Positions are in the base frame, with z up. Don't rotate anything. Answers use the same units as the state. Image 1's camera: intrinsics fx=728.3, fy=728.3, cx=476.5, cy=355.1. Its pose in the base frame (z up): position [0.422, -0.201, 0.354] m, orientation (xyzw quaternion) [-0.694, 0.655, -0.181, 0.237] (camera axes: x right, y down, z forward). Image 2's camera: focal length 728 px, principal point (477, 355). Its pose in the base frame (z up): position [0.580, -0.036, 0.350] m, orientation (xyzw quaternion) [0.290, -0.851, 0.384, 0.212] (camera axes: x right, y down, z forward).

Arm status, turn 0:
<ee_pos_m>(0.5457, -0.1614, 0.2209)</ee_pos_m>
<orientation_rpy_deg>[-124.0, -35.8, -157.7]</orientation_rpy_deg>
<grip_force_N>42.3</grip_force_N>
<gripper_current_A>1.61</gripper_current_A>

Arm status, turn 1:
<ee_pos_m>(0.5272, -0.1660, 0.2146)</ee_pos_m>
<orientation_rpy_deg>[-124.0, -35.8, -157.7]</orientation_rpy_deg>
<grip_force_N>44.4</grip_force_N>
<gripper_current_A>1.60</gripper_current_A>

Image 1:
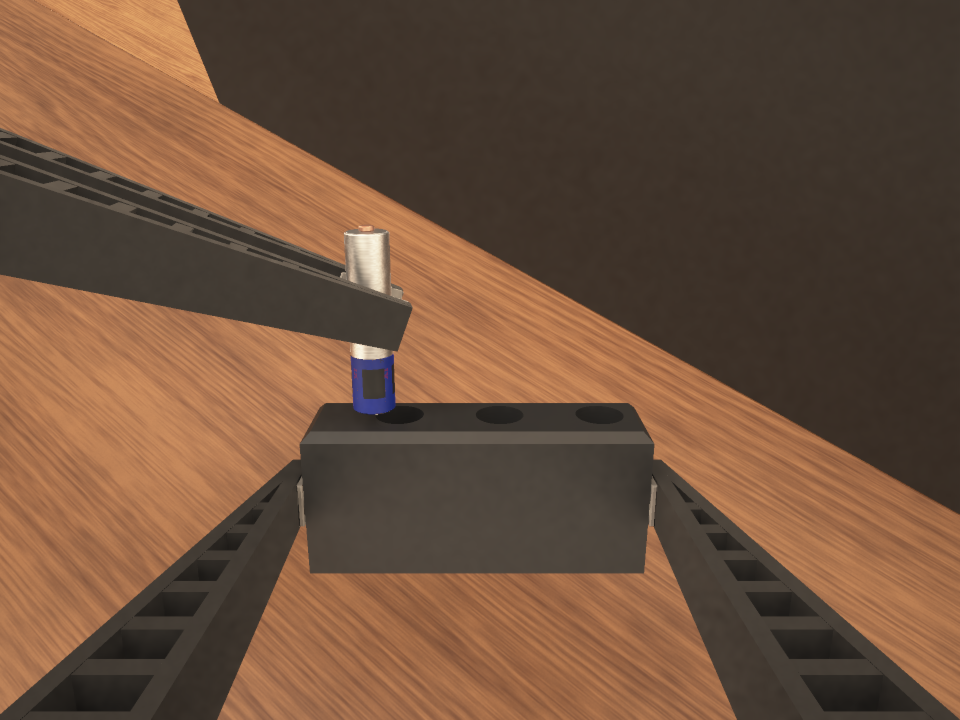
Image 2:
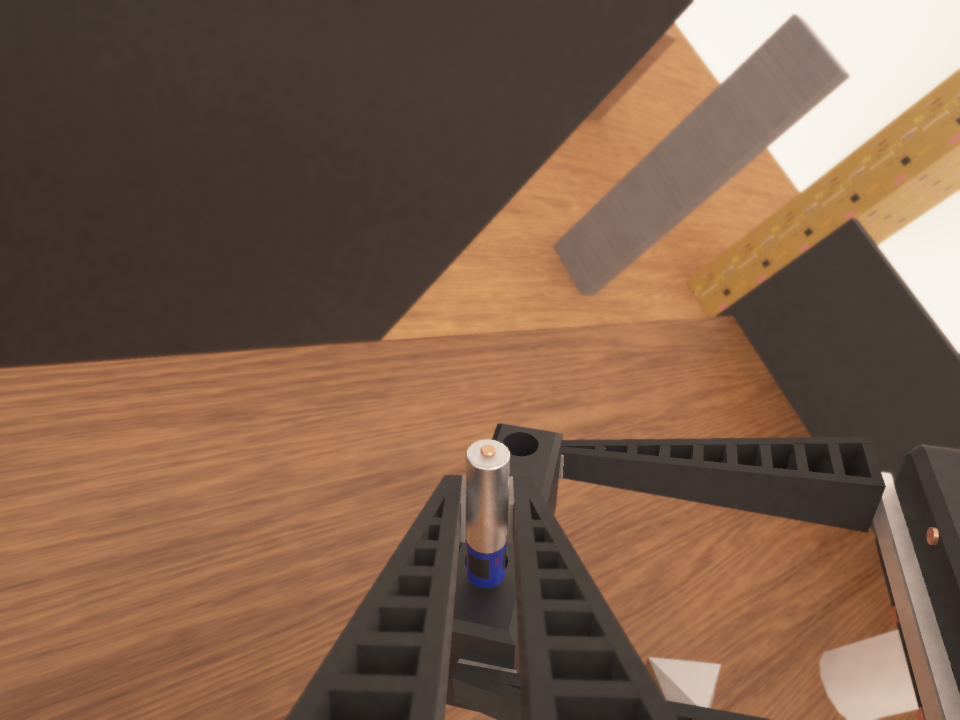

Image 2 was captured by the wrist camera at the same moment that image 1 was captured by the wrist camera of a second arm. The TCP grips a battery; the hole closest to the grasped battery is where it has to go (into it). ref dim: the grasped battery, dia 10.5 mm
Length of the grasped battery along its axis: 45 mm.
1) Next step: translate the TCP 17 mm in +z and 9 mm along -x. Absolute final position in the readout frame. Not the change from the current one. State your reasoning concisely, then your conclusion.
Now at (0.5272, -0.1660, 0.2146)
Move by (-0.0090, 0.0000, 0.0170)
x: 0.5272 - 0.0090 = 0.5182
y: -0.1660 + 0.0000 = -0.1660
z: 0.2146 + 0.0170 = 0.2316
Final answer: (0.5182, -0.1660, 0.2316)

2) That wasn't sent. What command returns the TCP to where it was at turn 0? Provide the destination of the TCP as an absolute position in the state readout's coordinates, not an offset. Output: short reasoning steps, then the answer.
Now at (0.5272, -0.1660, 0.2146)
Move by (0.0185, 0.0046, 0.0063)
x: 0.5272 + 0.0185 = 0.5457
y: -0.1660 + 0.0046 = -0.1614
z: 0.2146 + 0.0063 = 0.2209
Final answer: (0.5457, -0.1614, 0.2209)
